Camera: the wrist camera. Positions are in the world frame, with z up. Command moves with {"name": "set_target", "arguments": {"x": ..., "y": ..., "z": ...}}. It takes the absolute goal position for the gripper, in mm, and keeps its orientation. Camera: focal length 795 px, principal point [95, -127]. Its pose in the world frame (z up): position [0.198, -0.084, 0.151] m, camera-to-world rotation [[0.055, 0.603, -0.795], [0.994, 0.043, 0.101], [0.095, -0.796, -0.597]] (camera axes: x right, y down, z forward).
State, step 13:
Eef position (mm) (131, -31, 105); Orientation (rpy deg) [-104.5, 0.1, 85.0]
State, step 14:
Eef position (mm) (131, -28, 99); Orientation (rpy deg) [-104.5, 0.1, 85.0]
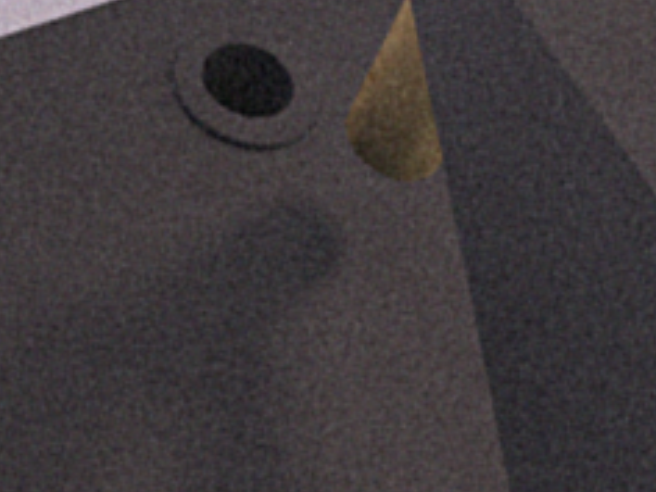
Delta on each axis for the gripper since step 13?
(0, 3, -6)
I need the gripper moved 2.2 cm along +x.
{"name": "set_target", "arguments": {"x": 153, "y": -28, "z": 99}}
